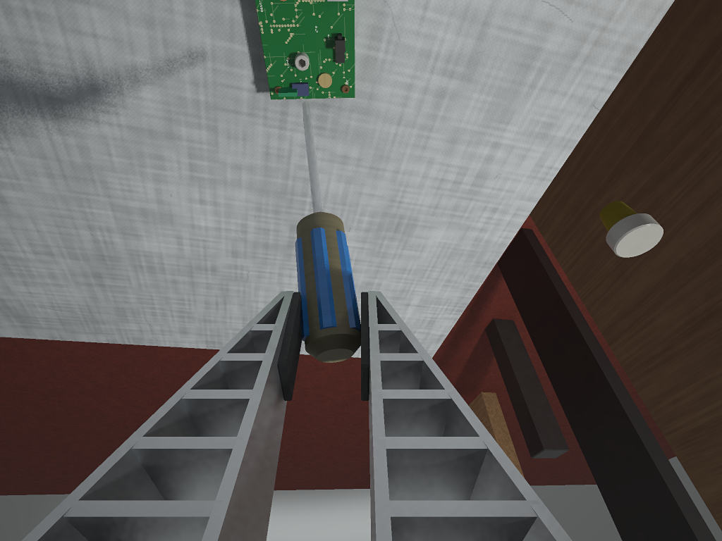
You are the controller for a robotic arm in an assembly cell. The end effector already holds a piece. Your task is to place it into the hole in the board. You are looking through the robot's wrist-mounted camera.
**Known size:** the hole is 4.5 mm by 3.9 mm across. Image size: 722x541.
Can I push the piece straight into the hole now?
No. Swing the piece's back end 6 degrees left and 10 degrees to the near side, pivoting on its tip. Shift the piece 3 mm left. Then slide it straight in.
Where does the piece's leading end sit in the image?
(305, 104)
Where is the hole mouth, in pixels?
(301, 63)
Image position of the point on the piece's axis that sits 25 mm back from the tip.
(310, 141)
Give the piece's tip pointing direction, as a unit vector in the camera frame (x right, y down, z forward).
[-0.15, -0.83, 0.54]
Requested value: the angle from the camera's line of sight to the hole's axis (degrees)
18 degrees
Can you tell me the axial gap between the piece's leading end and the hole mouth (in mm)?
52 mm
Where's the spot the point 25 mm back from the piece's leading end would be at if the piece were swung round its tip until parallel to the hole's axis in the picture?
(304, 131)
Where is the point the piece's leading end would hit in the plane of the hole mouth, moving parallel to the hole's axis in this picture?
(308, 63)
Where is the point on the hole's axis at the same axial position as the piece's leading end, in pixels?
(298, 104)
